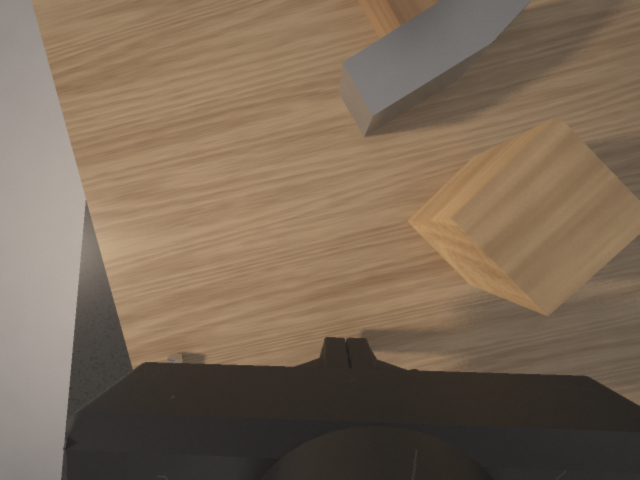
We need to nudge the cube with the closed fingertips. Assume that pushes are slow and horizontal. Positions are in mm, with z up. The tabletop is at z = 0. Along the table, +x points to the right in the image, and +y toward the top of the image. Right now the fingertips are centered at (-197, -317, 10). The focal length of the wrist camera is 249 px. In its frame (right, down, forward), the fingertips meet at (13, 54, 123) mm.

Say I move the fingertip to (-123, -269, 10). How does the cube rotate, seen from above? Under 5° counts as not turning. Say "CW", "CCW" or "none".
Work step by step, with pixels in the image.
The push goes from (345, 349) to (502, 252).
In the image, it goes mostly right.
The center of mass is at (503, 220). Projected to the push's height, it's at (483, 220).
The push's line passes below the center of mass.
Pushing right, below the center of mass, turns it counterclockwise.
Answer: CCW

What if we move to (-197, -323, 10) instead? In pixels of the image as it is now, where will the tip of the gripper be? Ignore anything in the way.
(345, 360)

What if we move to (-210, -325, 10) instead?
(320, 364)
